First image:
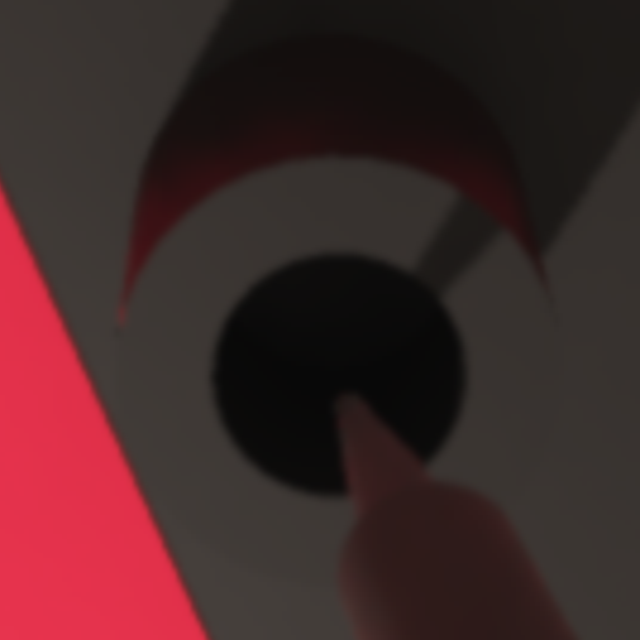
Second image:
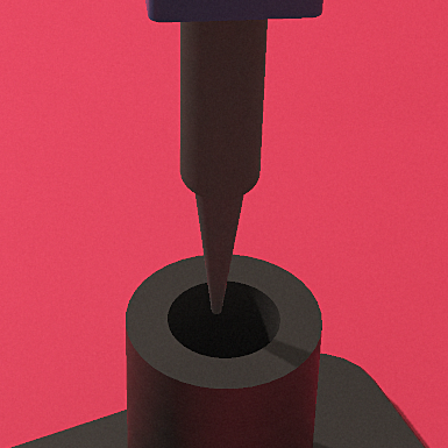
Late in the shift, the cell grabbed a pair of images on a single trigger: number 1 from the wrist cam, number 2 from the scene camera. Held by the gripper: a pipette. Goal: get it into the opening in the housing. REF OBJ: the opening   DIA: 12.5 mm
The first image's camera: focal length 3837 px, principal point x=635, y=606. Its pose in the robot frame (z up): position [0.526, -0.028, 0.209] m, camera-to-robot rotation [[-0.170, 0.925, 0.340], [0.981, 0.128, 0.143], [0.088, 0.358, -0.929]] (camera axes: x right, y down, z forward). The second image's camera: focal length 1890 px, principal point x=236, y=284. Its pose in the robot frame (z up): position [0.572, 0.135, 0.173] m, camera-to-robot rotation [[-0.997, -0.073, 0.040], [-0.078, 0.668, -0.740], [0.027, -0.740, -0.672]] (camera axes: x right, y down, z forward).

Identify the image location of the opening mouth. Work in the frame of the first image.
x=339, y=376
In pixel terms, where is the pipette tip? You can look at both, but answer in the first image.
x=348, y=404
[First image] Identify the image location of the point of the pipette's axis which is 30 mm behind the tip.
x=463, y=637
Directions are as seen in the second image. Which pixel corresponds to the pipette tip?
x=216, y=310
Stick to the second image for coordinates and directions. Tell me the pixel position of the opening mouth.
x=223, y=318
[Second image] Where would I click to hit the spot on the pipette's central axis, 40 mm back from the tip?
x=223, y=40
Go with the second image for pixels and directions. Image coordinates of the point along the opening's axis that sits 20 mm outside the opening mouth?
x=228, y=177
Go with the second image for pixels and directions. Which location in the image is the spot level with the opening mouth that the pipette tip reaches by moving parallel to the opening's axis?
x=216, y=321
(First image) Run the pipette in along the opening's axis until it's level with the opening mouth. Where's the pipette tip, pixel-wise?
x=347, y=394
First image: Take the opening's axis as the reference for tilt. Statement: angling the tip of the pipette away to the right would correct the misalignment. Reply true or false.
true
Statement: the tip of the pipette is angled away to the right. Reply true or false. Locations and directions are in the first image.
false
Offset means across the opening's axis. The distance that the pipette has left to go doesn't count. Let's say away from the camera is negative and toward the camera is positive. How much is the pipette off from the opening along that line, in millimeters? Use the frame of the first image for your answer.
-0.9 mm
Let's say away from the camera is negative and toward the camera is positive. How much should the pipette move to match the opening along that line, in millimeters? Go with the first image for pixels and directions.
+0.9 mm
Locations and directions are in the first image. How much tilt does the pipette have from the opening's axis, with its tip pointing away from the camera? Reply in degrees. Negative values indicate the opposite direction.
-1
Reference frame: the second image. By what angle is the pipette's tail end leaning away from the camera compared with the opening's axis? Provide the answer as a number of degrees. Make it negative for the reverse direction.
-8
